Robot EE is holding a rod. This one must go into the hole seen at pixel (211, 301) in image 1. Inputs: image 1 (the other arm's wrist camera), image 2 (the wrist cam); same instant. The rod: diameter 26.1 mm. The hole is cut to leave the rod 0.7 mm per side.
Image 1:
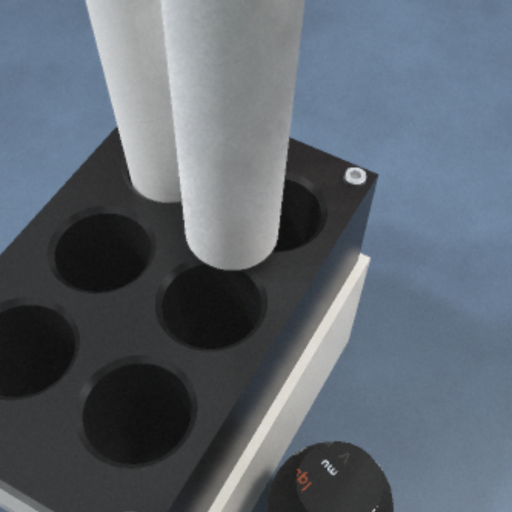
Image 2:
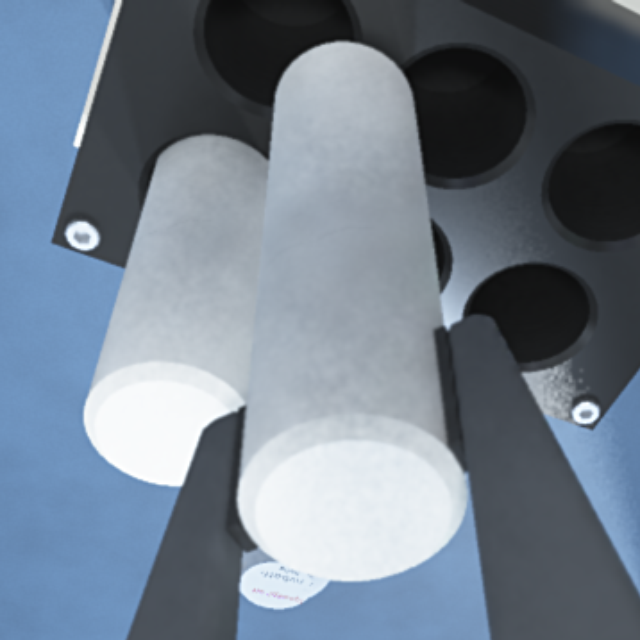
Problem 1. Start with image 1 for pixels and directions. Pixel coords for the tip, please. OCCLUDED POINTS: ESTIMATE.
x=231, y=235

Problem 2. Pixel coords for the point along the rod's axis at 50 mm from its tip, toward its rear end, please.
x=232, y=95

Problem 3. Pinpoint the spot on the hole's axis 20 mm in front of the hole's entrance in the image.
x=206, y=258

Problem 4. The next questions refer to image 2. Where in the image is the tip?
x=344, y=106

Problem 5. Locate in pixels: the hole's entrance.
x=457, y=119

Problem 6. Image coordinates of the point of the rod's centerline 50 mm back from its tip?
x=347, y=242

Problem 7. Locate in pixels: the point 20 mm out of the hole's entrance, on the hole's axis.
x=463, y=171

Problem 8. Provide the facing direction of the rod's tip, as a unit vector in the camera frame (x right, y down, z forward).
[-0.08, -0.64, 0.76]

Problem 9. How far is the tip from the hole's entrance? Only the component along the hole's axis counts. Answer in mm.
2 mm

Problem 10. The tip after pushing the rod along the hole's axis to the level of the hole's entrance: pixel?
x=344, y=102

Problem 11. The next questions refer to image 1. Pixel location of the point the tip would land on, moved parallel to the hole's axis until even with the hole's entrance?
x=232, y=238

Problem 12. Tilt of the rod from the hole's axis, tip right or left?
Left

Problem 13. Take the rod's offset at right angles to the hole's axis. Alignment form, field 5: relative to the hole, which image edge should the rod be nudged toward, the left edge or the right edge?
Left edge

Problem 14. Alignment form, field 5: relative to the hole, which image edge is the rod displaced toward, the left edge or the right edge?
Right edge

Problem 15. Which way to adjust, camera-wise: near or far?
Near.

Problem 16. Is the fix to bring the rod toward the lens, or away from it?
Toward the lens, 21 mm.

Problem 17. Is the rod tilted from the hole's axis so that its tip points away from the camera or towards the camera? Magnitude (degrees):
Away, 2°
